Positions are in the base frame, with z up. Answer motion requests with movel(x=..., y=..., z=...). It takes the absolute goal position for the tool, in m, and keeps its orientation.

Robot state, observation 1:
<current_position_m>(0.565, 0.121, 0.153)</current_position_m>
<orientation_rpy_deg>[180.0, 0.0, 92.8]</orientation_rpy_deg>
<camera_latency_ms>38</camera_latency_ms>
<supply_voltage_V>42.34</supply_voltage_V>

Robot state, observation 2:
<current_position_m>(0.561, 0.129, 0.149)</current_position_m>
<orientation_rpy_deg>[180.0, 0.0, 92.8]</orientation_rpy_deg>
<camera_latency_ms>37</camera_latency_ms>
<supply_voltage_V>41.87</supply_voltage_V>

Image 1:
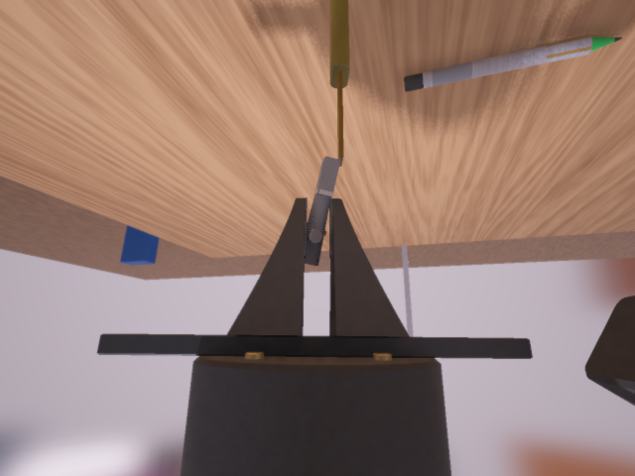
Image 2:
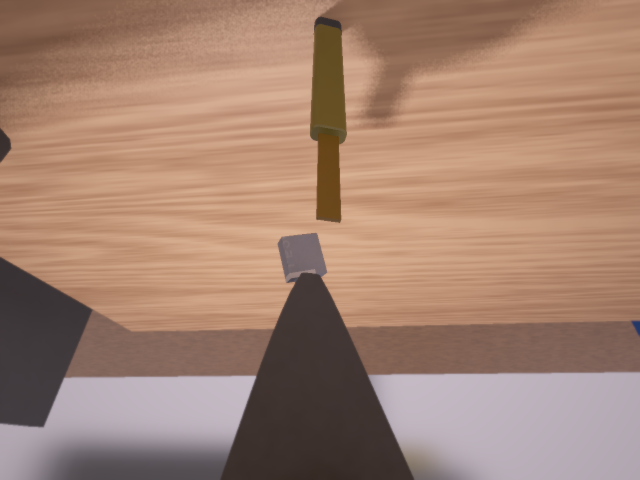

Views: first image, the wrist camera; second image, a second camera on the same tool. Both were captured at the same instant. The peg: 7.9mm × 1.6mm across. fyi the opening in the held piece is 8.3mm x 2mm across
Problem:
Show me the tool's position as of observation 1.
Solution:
(0.565, 0.121, 0.153)
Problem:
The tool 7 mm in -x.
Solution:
movel(x=0.554, y=0.129, z=0.149)
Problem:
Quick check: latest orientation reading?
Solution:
[180.0, 0.0, 92.8]
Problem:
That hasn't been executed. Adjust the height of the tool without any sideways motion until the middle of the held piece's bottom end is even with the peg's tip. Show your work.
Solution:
Now at (0.561, 0.129, 0.149)
Move by (0.000, 0.000, -0.005)
x: 0.561 + 0.000 = 0.561
y: 0.129 + 0.000 = 0.129
z: 0.149 - 0.005 = 0.144
=> movel(x=0.561, y=0.129, z=0.144)
